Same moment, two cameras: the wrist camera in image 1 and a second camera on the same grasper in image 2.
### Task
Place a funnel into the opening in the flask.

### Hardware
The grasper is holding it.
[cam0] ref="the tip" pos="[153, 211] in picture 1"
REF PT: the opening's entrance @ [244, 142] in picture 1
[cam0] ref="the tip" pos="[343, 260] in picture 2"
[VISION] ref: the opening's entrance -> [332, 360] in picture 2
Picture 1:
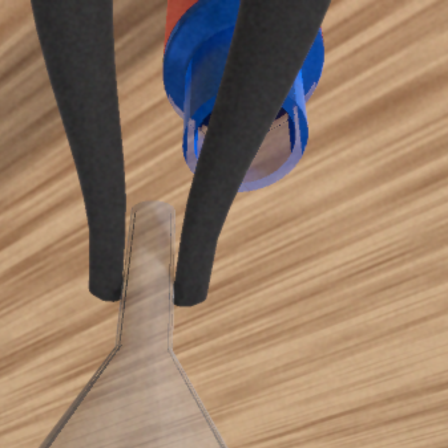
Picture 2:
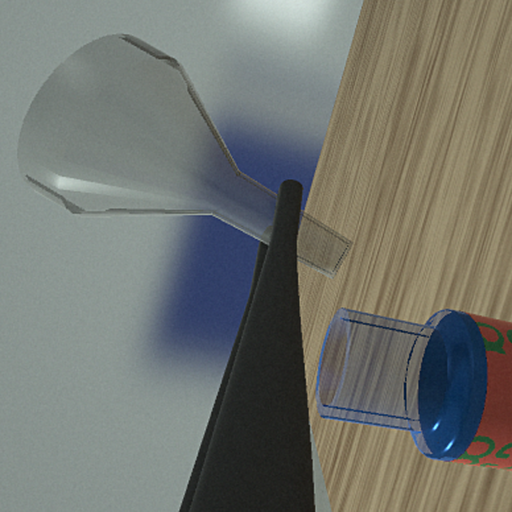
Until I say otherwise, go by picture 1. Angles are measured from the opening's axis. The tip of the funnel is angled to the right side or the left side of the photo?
It is angled to the right side.

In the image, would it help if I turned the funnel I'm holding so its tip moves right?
No

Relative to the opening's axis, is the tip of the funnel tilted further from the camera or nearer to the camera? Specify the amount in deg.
Nearer, 22.6°

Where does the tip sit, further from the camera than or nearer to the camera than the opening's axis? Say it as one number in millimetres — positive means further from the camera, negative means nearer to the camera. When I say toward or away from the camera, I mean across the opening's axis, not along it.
13.8

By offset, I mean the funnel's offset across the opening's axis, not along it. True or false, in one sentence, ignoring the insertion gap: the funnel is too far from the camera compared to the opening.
True, it is too far from the camera.

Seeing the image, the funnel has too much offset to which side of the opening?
The left
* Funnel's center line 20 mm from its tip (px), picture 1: [147, 298]
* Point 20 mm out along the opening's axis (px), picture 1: [246, 207]
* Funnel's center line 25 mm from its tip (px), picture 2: [249, 206]
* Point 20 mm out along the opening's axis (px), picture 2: [245, 345]
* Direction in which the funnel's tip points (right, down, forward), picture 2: [0.87, 0.50, -0.05]
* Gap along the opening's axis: 3.6 mm
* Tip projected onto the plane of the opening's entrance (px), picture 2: [358, 264]
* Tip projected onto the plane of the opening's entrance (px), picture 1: [154, 200]

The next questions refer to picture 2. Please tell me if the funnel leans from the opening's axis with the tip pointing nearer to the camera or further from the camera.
Nearer

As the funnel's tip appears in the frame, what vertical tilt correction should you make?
Tip tilted up
